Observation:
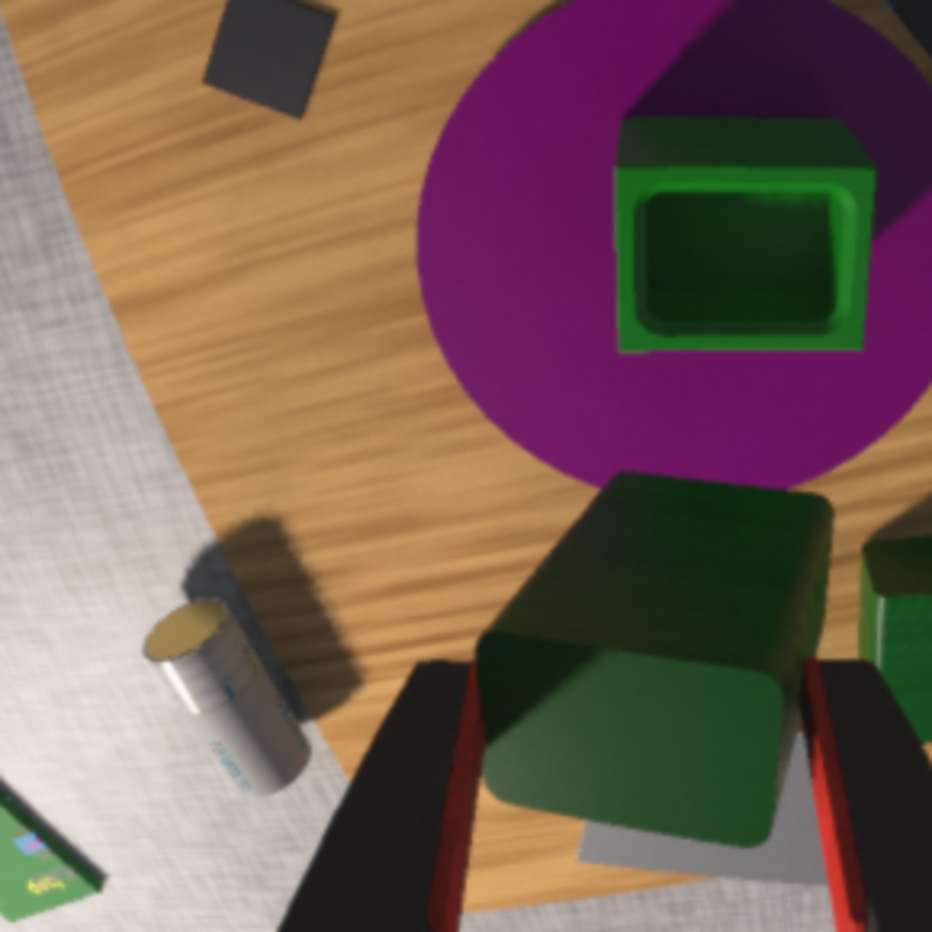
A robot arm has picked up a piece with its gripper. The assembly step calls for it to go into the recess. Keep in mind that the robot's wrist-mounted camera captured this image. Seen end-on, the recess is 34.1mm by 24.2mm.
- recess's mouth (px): [744, 261]
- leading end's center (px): [716, 555]
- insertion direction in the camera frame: [-0.05, -0.47, 0.88]
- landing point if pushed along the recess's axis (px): [701, 406]
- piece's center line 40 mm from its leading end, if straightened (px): [735, 751]

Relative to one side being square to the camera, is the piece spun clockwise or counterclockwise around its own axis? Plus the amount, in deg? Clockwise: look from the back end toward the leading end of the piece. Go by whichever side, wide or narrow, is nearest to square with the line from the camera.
counterclockwise, 21°

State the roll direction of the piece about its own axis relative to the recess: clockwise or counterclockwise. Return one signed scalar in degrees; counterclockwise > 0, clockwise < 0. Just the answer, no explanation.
-1

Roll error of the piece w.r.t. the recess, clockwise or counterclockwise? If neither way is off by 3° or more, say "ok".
ok

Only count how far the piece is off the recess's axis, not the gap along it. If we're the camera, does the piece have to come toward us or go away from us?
toward us

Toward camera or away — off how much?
26.6 mm away from the camera.

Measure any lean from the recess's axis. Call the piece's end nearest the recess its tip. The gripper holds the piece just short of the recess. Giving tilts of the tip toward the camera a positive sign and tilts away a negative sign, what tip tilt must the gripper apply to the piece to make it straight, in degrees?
+12°

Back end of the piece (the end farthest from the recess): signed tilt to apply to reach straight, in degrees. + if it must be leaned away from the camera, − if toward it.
12°
